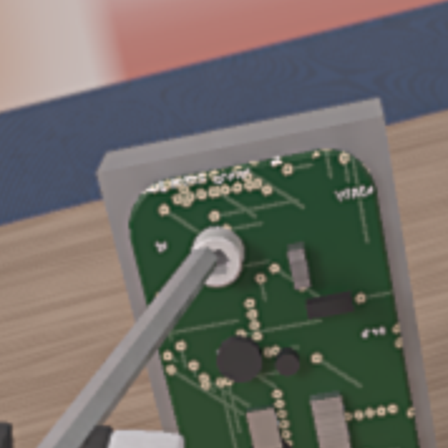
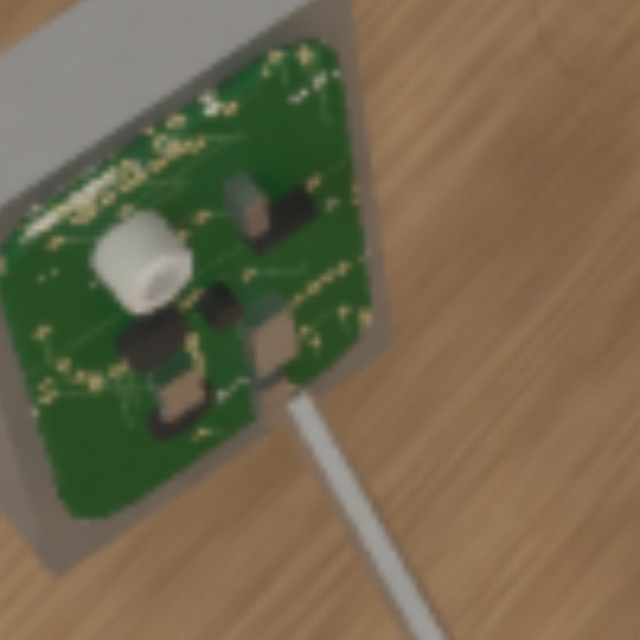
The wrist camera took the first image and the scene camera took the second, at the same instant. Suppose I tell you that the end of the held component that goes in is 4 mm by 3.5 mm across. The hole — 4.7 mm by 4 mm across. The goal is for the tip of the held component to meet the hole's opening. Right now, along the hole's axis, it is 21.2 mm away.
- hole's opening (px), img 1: (216, 262)
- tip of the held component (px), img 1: (204, 259)
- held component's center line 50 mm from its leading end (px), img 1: (95, 404)
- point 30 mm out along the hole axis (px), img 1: (204, 332)
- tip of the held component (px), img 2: (298, 404)
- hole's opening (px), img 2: (161, 285)
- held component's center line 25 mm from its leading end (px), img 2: (420, 623)
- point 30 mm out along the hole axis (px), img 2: (349, 513)
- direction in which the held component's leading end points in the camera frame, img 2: [-0.46, -0.81, 0.37]
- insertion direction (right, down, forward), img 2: [-0.60, -0.73, 0.32]
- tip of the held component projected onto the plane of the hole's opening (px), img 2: (163, 242)
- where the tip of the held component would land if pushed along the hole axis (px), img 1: (213, 216)
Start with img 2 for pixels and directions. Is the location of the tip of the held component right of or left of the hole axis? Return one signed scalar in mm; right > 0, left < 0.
+3
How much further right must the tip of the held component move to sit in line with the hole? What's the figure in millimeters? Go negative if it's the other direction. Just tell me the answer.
-3
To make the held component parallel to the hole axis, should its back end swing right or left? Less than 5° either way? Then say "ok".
right
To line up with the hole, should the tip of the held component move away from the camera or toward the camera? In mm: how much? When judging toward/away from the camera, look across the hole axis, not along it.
away, 7 mm
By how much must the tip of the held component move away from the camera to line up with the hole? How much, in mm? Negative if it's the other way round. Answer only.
+7
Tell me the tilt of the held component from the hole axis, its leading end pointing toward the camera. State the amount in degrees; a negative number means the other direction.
-4
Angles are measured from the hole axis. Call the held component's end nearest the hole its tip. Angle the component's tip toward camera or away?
toward
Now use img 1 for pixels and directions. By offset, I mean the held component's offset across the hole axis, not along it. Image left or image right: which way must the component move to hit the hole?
Image right
